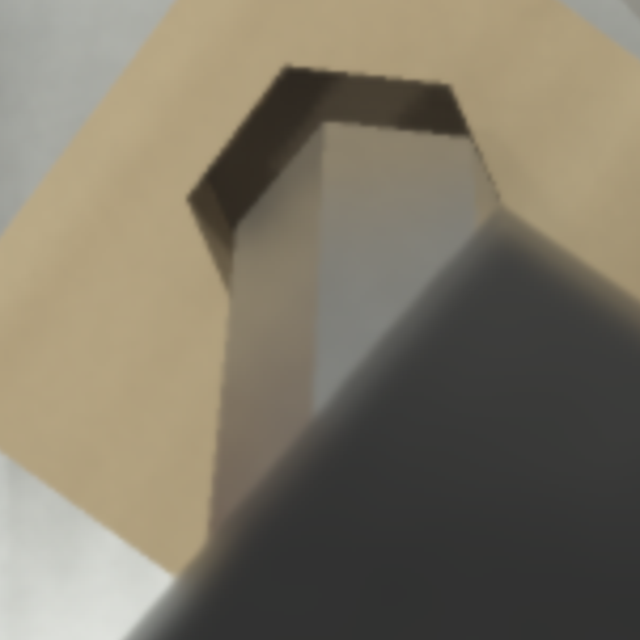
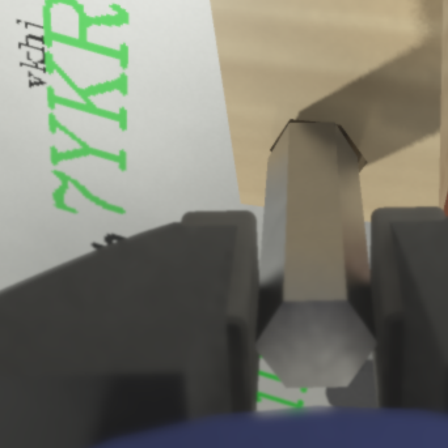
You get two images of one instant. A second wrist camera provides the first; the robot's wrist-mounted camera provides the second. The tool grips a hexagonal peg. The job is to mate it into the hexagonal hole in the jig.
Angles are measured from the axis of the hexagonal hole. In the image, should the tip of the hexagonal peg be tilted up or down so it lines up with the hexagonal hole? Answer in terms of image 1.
down
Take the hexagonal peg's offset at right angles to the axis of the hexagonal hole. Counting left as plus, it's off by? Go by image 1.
-1.4 mm
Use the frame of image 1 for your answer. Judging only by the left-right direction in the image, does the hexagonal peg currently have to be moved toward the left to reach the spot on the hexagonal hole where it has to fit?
Yes
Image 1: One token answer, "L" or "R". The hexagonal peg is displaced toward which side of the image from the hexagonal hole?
R
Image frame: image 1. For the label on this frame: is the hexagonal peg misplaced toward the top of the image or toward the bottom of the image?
Bottom
